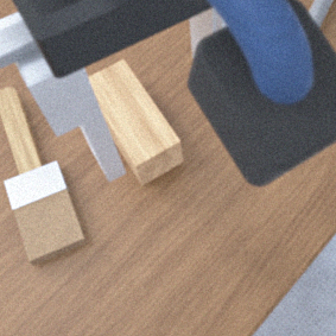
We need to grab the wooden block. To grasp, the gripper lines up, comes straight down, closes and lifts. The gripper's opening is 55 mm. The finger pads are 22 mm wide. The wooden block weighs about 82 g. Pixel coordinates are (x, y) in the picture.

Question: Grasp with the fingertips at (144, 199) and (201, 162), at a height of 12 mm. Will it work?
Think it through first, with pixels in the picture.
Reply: Way in: clear.
Between the pads: nothing. They close 3 mm to the side of it.
Answer: No
